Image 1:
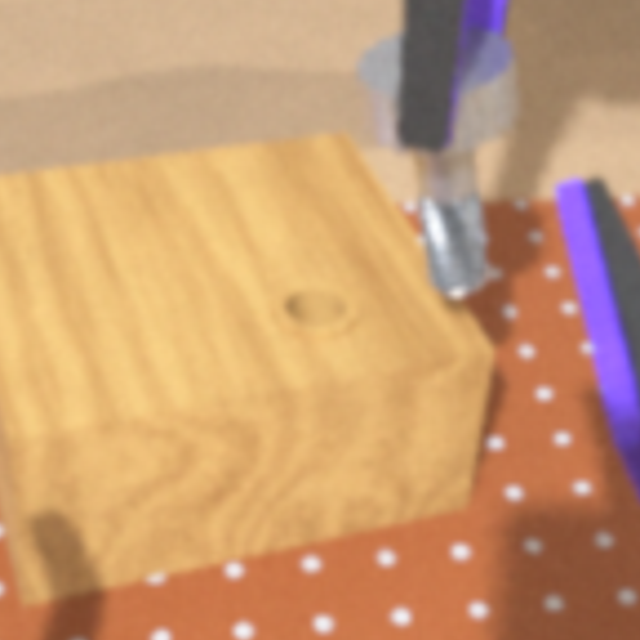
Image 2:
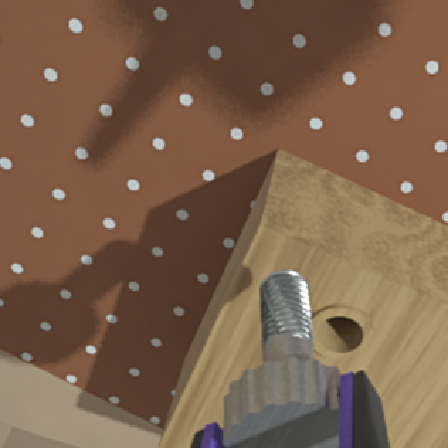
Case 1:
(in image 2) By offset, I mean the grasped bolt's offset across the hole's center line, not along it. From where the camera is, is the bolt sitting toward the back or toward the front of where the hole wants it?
front

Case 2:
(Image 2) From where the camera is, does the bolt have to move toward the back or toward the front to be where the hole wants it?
back

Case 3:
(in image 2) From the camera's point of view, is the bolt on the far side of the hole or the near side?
The near side

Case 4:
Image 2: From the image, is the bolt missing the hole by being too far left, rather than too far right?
Yes

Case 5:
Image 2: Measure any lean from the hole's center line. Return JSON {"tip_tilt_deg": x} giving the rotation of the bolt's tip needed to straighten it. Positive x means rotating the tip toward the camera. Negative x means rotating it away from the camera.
{"tip_tilt_deg": -8}

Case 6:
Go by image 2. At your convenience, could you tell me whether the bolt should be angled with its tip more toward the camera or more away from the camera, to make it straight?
Away

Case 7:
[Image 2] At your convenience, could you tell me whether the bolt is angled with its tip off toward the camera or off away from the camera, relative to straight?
Toward

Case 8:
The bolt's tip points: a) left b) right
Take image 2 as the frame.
a

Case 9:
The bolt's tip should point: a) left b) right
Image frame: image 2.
b
